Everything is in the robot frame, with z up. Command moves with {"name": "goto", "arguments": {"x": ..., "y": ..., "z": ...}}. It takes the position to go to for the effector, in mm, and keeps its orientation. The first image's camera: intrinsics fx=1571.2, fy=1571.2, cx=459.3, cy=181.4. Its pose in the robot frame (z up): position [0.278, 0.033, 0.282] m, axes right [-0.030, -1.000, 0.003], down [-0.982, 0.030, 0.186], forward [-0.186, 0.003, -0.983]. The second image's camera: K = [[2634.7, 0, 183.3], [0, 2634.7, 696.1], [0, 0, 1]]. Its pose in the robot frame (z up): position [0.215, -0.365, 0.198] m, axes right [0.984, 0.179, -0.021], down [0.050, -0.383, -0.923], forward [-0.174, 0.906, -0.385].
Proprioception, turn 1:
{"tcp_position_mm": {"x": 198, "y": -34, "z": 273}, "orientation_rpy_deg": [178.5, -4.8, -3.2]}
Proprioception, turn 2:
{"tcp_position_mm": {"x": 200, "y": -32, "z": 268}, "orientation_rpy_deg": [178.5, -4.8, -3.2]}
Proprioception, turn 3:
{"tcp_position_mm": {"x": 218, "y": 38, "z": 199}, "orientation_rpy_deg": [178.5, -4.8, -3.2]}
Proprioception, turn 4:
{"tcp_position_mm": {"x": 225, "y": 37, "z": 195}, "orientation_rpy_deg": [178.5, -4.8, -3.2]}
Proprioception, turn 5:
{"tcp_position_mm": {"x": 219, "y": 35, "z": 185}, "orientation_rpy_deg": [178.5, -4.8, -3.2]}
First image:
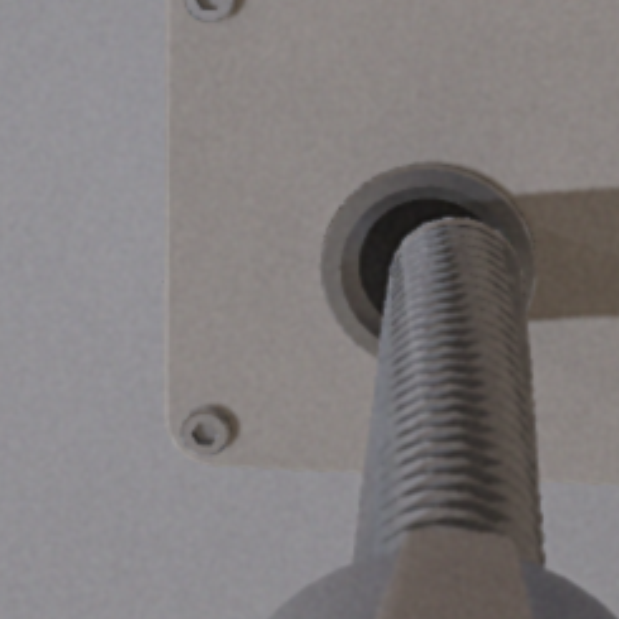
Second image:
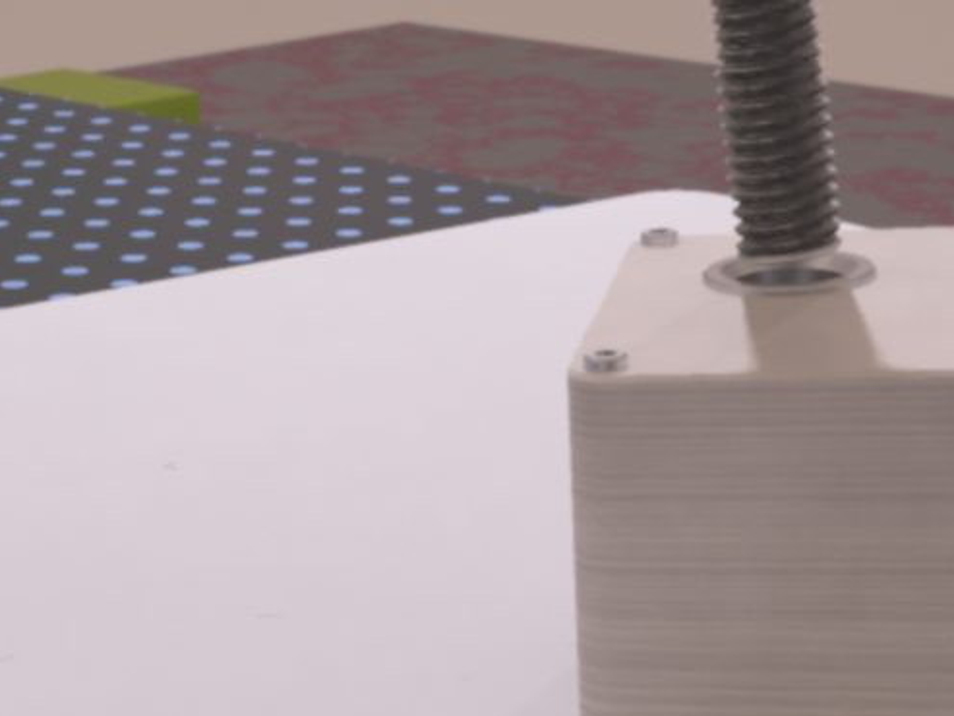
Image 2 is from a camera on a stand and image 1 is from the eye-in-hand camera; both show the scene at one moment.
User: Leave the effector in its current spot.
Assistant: {"name": "goto", "arguments": {"x": 219, "y": 35, "z": 185}}
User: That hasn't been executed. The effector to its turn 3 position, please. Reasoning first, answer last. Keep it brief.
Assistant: Now at {"x": 219, "y": 35, "z": 185}
Move by {"x": -1, "y": 3, "z": 14}
x: 219 - 1 = 218
y: 35 + 3 = 38
z: 185 + 14 = 199
Final answer: {"name": "goto", "arguments": {"x": 218, "y": 38, "z": 199}}
